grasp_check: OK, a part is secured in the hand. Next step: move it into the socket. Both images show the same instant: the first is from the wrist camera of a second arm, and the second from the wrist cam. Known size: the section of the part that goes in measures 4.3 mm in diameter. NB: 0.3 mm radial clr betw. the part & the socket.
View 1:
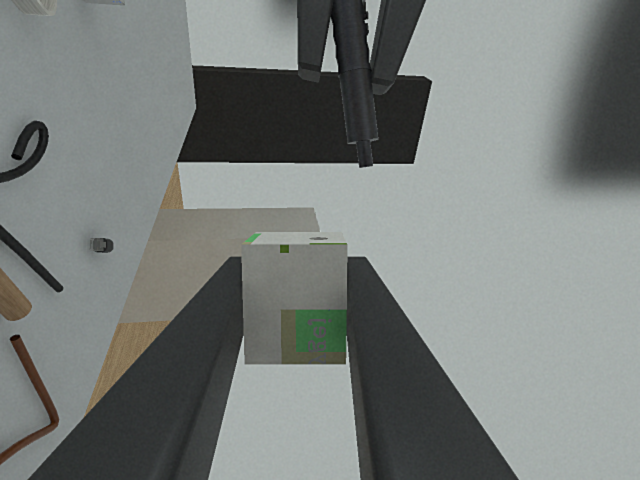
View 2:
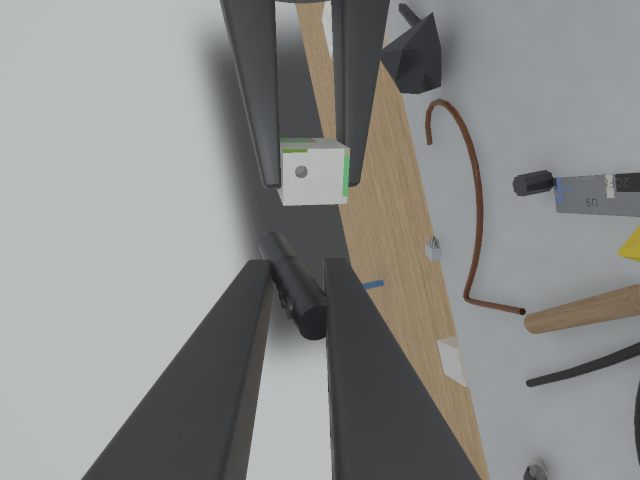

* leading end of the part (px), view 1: [366, 167]
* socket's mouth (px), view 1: [318, 238]
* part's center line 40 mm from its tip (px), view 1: [349, 27]
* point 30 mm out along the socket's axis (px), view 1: [318, 120]
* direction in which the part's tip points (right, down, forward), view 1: [0.14, 0.98, 0.12]
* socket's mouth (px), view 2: [301, 171]
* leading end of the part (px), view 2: [267, 236]
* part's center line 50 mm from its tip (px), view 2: [314, 316]
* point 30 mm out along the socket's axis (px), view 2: [316, 192]
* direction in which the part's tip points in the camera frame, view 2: [-0.32, -0.36, 0.88]
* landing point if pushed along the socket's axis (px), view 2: [264, 218]
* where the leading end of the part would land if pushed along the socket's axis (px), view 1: [365, 229]

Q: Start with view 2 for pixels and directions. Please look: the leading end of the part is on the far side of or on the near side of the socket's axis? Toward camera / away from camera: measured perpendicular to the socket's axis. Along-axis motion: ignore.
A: far side

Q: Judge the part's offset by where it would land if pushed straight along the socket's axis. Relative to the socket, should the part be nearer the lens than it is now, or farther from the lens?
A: Nearer

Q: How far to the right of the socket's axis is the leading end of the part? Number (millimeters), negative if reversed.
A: -19.9

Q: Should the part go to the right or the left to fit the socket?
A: It should go to the right.

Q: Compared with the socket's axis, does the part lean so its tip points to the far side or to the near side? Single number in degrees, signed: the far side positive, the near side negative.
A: -3.5

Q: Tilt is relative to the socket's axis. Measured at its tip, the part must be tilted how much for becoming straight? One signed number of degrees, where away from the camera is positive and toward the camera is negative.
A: +3.5°

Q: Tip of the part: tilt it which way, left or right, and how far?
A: 7.1° to the right

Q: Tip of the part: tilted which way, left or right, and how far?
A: 7.1° to the left

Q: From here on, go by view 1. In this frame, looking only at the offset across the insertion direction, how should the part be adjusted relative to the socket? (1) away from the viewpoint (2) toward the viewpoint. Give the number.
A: 2

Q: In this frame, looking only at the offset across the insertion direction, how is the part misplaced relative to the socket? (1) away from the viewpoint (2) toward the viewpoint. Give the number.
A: 1
